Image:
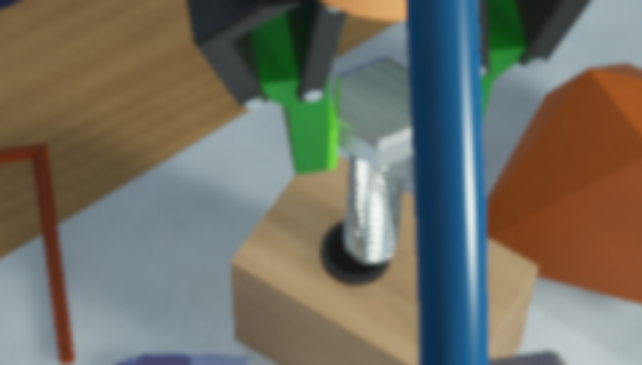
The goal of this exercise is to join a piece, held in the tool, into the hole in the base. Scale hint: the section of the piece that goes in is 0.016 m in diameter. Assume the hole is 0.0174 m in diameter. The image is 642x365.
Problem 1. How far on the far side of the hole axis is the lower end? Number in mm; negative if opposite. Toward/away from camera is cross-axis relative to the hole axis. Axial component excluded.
2.5
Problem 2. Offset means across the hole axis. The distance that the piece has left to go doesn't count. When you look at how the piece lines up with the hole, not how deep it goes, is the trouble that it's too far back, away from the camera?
Yes
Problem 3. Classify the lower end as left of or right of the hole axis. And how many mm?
Right, 4.3 mm
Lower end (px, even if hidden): [371, 240]
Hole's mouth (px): [356, 249]
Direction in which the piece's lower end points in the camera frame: [0.02, 0.42, 0.91]
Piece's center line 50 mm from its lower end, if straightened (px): [377, 156]
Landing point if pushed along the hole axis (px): [371, 242]
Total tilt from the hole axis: 1°
